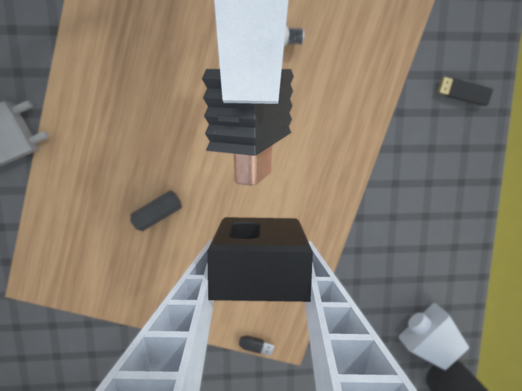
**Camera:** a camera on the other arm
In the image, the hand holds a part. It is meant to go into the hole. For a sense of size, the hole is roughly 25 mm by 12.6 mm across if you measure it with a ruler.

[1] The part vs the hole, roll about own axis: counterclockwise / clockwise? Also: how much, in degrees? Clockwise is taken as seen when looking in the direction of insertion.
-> Clockwise, 20°

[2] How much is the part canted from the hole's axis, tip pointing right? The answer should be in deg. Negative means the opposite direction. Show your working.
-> Tip at (253, 176)
20 mm back along its center line: (253, 128)
If it were straight, that would be at (254, 127)
The difference has a component of 0.7 px left
At about 2.52 px/mm, that's 0.7 / 2.52 = 0.3 mm
Its back end leans asin(0.3 / 20) = 1° that way, so its tip points right
=> 1

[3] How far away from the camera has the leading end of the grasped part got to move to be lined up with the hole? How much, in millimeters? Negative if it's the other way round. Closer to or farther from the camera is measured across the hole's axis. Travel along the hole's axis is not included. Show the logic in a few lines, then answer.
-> Tip at (253, 176), hole at (245, 229)
Gap along the axis ≈ 24.5 mm
Pushed straight in, it lands at (253, 233)
Its miss has a component of 4.4 px towards the camera
Scale that way ≈ 0.67 px/mm
Offset = 4.4 / 0.67 = 6.6 mm
=> 6.6

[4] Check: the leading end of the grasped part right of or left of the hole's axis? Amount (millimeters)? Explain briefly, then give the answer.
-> Tip at (253, 176), hole at (245, 229)
Gap along the axis ≈ 24.5 mm
Pushed straight in, it lands at (253, 233)
Its miss has a component of 8.0 px right
Scale that way ≈ 2.29 px/mm
Offset = 8.0 / 2.29 = 3.5 mm
=> Right, 3.5 mm

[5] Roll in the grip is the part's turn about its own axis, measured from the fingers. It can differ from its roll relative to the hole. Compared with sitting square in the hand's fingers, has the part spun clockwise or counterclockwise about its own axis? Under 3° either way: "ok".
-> Clockwise

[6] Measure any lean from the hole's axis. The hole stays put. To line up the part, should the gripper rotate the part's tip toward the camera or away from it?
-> Rotate the tip 11° toward the camera.

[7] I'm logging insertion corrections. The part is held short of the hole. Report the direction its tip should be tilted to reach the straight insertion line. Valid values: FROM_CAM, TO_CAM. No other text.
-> TO_CAM

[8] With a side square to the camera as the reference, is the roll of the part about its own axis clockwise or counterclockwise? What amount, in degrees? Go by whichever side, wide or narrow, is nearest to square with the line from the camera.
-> Clockwise, 22°

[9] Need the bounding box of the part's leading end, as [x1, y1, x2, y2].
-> [235, 169, 270, 185]

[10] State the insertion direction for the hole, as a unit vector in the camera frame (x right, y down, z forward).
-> [-0.01, 0.98, 0.18]

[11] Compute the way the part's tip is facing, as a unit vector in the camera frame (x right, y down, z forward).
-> [-0.01, 0.93, 0.37]

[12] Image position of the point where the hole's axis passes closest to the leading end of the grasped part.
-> (245, 174)
